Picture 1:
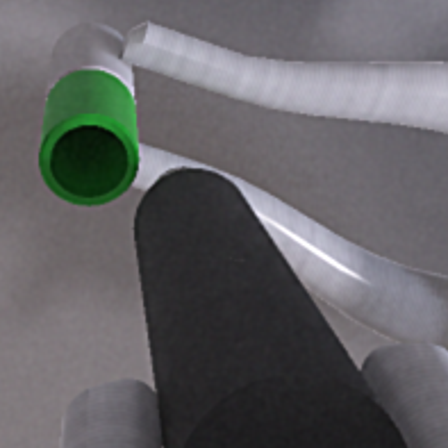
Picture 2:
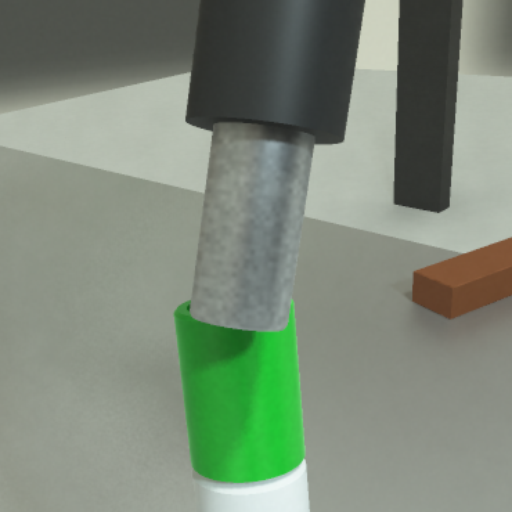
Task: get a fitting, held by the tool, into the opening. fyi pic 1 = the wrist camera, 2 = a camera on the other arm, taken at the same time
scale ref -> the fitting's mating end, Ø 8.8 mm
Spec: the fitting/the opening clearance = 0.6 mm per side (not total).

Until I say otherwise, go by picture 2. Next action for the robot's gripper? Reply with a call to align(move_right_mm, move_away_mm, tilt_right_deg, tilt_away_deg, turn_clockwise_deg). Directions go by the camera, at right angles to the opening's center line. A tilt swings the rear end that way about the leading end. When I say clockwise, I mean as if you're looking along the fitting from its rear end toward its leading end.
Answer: align(-0.3, 13.0, -13, -6, 0)
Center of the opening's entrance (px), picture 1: [89, 161]
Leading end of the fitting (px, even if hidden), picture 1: [182, 200]
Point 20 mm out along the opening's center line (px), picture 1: [87, 232]
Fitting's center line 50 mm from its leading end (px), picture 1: [224, 308]
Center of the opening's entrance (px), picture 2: [233, 303]
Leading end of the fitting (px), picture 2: [238, 321]
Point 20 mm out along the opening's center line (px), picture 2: [214, 111]
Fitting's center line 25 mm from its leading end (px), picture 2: [277, 33]
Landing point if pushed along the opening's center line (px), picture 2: [239, 334]
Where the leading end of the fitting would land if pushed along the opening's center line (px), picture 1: [182, 196]
